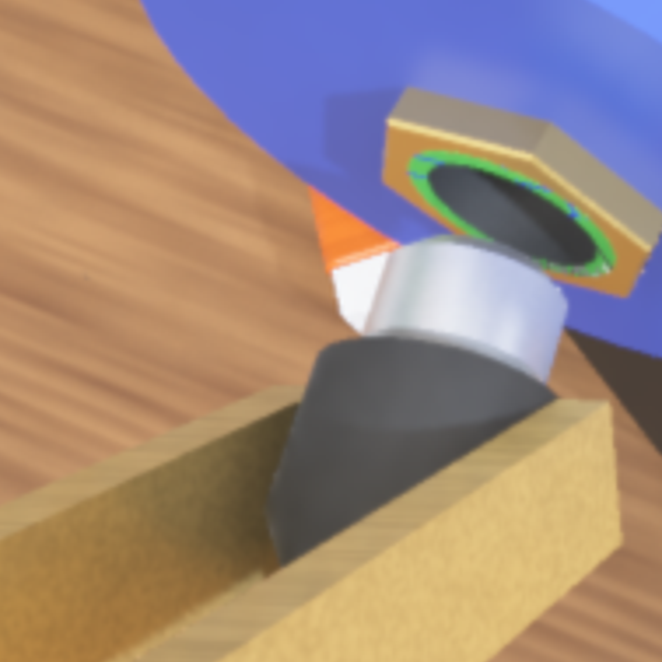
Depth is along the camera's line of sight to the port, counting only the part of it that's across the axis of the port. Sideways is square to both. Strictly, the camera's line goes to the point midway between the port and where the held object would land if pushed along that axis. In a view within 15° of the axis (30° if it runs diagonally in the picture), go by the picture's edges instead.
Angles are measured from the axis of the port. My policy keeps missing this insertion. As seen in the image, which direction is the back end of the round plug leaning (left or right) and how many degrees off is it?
Right, 11 degrees
